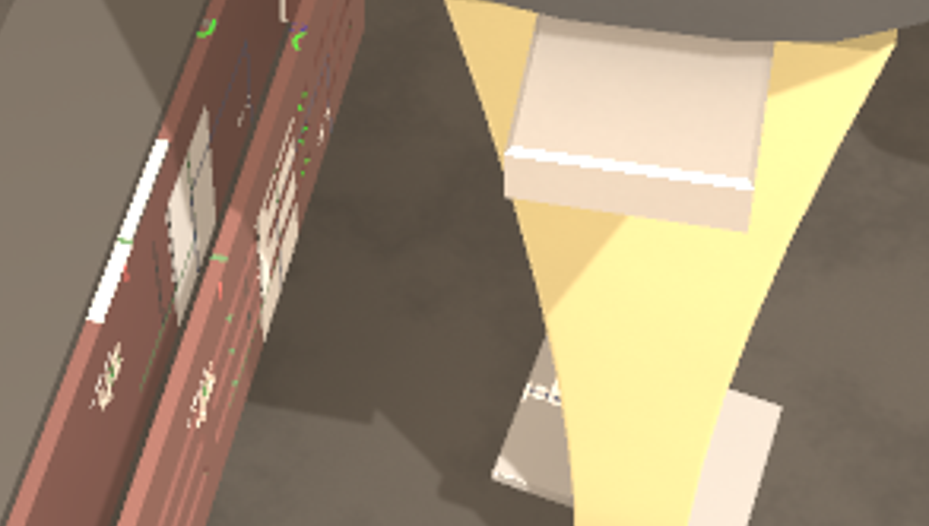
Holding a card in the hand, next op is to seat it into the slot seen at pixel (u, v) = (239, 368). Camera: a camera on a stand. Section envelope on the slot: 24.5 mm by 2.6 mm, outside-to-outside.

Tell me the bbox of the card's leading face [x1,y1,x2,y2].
[491, 329, 547, 479]

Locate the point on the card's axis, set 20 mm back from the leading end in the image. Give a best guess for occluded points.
(668, 452)

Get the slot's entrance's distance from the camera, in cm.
31.1 cm

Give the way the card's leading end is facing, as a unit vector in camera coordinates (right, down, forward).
[-0.92, -0.29, 0.28]

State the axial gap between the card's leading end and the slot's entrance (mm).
38.7

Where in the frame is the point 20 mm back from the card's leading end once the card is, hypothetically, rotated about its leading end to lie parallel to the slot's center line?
(673, 431)

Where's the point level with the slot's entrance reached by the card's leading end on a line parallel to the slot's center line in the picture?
(238, 349)

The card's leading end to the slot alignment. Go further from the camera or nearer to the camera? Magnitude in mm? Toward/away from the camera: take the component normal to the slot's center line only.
Hard to tell from this view: somewhere between 1.0 mm further and 12.0 mm further. I'd look again from closer, or from another side.

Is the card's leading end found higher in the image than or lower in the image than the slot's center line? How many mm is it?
2.5 mm higher

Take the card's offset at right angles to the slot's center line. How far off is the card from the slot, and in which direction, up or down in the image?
2.5 mm up

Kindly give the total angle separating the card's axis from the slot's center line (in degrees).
8.3
